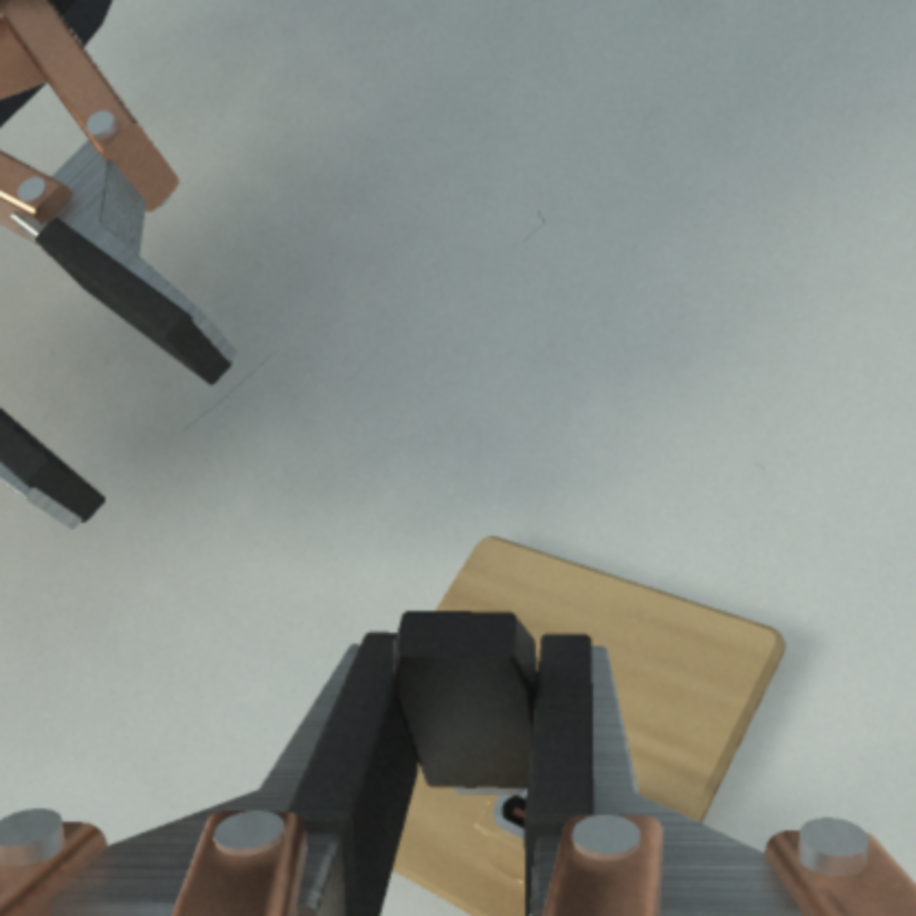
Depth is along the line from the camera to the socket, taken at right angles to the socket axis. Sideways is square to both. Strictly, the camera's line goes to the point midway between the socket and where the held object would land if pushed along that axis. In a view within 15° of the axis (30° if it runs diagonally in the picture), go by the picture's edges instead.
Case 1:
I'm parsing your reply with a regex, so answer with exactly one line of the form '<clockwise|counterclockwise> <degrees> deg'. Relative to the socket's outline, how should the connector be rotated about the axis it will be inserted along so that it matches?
clockwise 29 deg
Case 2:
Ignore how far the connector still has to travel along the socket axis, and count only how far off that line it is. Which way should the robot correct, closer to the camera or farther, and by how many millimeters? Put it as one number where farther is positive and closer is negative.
-2.5 mm
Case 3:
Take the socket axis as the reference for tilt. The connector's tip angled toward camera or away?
away
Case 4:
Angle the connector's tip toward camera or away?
toward
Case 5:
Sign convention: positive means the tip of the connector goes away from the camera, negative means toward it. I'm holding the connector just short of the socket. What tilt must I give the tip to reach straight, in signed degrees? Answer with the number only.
-19
